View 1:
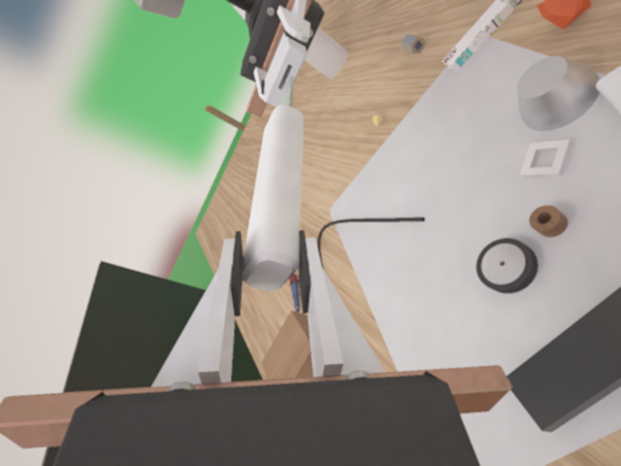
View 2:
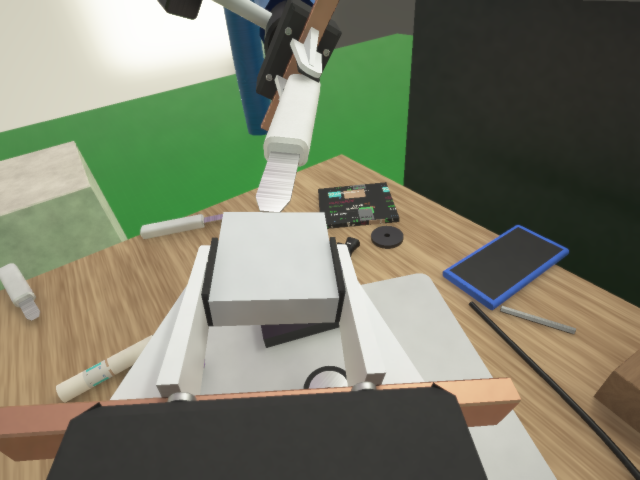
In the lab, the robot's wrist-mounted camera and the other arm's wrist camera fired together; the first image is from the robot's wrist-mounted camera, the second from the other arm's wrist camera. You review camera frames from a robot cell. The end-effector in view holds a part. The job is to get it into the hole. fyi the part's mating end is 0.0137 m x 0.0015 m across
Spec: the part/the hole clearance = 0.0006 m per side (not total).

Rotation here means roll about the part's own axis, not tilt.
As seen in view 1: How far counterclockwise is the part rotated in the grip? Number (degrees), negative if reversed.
-24

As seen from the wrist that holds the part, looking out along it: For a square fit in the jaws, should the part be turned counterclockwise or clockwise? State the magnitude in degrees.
Counterclockwise, 24°
